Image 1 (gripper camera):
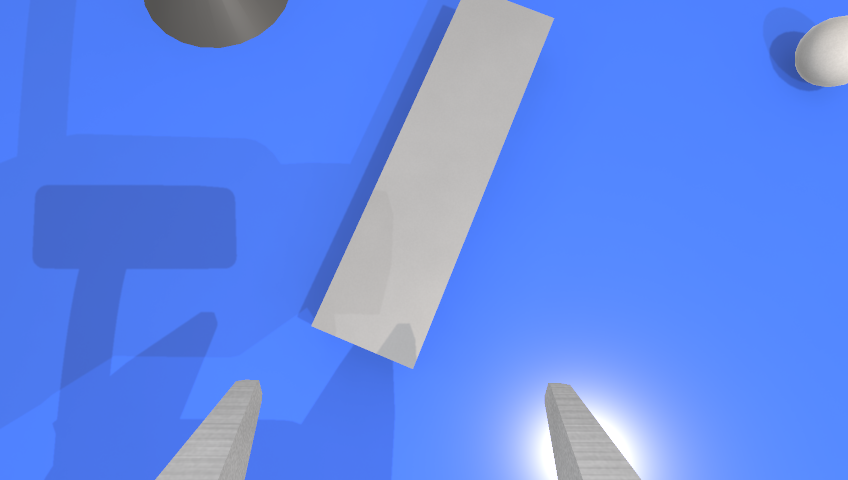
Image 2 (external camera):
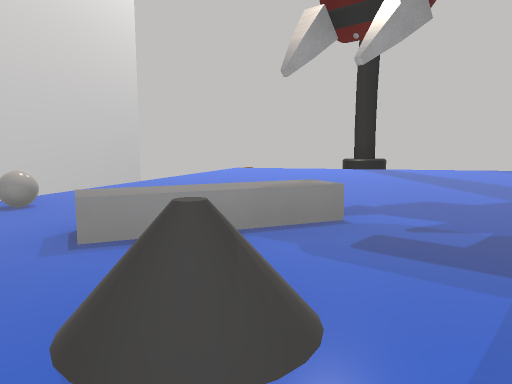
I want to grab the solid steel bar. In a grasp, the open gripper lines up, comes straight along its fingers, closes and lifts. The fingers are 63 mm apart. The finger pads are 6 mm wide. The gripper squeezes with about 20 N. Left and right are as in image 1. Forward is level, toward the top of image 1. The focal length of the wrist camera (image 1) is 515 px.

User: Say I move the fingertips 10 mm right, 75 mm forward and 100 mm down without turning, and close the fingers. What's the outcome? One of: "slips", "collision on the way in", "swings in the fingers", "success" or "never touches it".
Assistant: collision on the way in

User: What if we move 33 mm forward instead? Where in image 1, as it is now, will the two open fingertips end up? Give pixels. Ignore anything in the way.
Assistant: (270, 239) and (538, 244)

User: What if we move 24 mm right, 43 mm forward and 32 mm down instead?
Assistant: (379, 232) and (588, 237)

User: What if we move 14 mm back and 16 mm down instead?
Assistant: (274, 442) and (532, 444)

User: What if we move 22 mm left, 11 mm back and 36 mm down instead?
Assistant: (215, 419) and (439, 421)

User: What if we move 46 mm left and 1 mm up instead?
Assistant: (41, 387) and (337, 390)
